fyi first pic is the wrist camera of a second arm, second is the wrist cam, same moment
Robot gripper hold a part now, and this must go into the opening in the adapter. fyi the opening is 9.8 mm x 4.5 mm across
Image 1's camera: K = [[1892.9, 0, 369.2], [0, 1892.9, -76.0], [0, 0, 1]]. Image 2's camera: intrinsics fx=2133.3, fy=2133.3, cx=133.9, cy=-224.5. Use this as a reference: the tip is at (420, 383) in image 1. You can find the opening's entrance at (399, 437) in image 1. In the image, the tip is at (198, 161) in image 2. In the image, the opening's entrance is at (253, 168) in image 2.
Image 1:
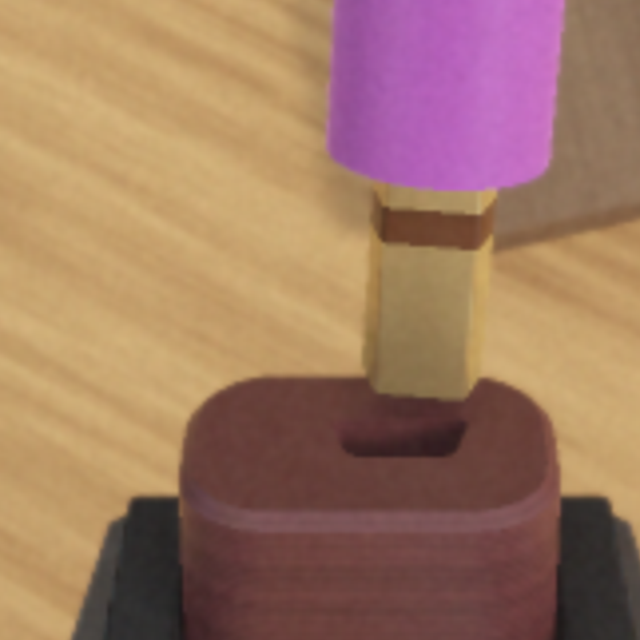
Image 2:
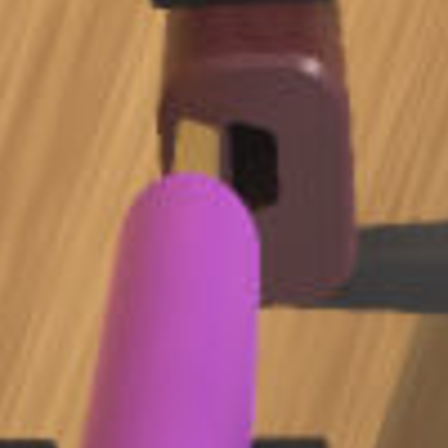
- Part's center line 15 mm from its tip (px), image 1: (433, 199)
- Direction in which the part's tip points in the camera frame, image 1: [-0.06, 0.95, 0.32]
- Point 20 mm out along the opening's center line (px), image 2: (255, 283)
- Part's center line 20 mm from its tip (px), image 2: (187, 264)
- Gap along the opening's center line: 1 mm
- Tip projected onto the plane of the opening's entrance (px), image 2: (198, 155)
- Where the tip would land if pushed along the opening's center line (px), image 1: (420, 396)
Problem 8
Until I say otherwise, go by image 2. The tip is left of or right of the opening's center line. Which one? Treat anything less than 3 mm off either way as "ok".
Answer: Left
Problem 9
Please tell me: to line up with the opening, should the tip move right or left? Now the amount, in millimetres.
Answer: 5 mm right
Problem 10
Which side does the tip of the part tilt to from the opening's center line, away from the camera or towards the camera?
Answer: Away
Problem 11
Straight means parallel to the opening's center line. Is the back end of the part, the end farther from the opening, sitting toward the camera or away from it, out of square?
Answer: Toward the camera
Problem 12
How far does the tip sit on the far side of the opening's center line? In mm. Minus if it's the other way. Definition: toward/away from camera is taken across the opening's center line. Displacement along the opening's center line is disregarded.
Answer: -1
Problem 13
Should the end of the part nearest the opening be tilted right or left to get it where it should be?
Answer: left
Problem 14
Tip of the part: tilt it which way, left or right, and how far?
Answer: 2° to the left
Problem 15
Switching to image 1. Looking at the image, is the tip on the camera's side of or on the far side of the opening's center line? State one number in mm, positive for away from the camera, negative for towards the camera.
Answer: 5
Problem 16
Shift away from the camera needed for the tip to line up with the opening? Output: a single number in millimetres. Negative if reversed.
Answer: -5
